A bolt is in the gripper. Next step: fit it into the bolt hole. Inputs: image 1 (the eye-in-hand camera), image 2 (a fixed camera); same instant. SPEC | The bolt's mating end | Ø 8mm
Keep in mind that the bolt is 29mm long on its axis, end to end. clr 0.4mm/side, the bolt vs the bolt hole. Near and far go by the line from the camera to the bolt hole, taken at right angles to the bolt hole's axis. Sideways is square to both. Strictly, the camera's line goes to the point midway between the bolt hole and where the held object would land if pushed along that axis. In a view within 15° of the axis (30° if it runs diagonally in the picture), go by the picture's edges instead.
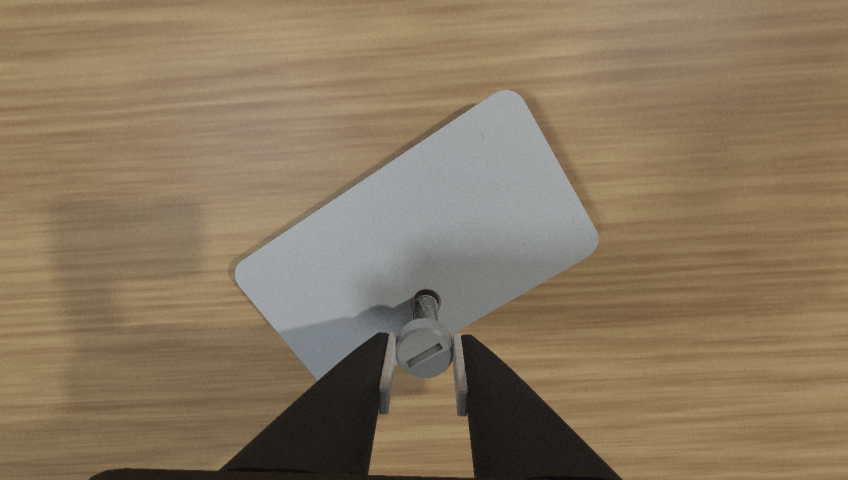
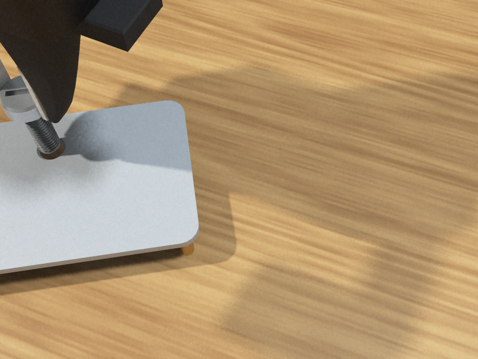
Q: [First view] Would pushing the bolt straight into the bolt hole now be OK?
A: Yes. It's lined up and straight, so push it straight in.
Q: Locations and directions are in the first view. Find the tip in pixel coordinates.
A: (425, 305)
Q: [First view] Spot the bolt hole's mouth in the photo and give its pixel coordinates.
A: (425, 302)
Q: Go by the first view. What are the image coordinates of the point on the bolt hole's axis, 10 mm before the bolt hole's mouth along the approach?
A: (425, 316)
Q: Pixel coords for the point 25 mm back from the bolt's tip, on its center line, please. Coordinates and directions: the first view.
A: (424, 346)
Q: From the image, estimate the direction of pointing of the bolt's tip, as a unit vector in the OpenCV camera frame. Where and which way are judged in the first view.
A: [0.01, -0.28, 0.96]
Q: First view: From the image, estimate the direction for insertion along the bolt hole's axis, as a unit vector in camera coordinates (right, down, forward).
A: [0.01, -0.28, 0.96]
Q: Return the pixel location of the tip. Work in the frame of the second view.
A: (49, 144)
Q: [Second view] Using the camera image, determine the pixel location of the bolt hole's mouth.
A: (51, 148)
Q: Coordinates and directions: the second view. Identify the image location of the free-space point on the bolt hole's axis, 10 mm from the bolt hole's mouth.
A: (42, 131)
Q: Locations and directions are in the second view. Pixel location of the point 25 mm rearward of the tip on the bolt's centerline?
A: (26, 99)
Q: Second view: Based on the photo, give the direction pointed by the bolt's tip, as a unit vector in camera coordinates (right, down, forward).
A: [0.03, 0.52, 0.85]
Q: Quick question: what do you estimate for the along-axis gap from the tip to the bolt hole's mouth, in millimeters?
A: 1.9 mm
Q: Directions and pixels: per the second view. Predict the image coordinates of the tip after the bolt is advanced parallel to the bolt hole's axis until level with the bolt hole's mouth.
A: (51, 147)
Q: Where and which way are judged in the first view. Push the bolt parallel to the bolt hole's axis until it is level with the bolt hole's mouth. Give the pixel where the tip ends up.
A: (425, 302)
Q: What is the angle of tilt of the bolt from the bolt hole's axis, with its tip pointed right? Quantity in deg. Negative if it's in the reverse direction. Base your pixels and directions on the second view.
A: 0
